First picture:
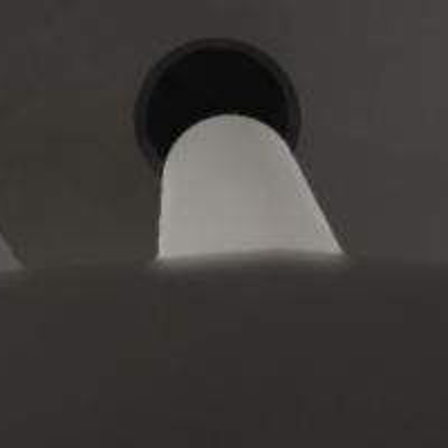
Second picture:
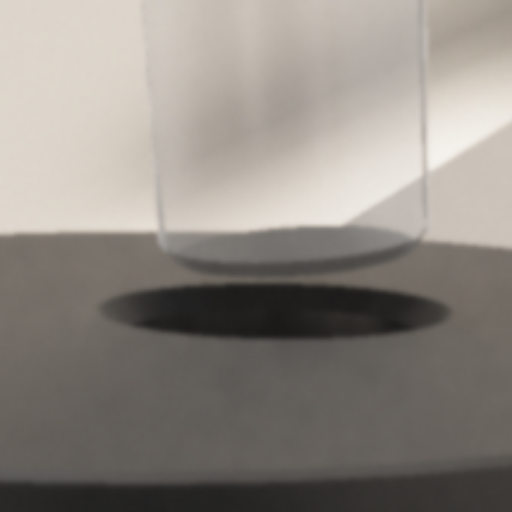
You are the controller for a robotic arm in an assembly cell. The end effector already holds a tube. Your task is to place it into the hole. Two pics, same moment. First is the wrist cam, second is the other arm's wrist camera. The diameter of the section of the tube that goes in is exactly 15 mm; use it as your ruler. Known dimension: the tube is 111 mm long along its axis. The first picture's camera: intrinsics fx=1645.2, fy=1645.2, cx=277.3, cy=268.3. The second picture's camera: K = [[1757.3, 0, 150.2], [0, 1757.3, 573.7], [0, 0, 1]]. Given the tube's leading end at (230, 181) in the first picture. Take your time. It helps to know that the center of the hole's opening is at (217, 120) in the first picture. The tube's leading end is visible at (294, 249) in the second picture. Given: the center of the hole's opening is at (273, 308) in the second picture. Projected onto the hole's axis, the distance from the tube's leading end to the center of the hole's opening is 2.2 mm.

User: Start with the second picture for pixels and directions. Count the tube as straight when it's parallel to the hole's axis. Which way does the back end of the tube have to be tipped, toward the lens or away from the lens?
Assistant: Away from the lens
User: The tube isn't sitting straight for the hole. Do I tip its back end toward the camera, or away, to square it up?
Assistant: Away
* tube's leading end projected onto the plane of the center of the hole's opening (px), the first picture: (230, 176)
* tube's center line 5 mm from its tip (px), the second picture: (290, 159)
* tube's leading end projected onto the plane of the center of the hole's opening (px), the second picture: (293, 290)
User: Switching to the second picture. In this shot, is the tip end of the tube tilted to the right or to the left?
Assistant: It's tilted to the right.
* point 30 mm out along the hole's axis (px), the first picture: (213, 189)
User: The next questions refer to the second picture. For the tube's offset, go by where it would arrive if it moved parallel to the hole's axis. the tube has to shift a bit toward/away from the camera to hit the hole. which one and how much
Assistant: toward, 6.5 mm
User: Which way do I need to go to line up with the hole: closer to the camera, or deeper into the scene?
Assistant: Closer to the camera.
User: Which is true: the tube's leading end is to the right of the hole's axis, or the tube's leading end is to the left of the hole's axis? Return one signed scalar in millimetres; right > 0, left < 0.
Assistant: 1.0
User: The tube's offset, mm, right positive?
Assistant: 1.0 mm
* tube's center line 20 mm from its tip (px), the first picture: (236, 211)
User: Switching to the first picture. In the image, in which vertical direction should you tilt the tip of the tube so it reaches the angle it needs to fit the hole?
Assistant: Up
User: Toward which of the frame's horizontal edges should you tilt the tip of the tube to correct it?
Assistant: Toward the top edge
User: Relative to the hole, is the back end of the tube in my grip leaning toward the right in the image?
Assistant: Yes
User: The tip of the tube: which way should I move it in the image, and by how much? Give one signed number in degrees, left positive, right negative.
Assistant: -2°
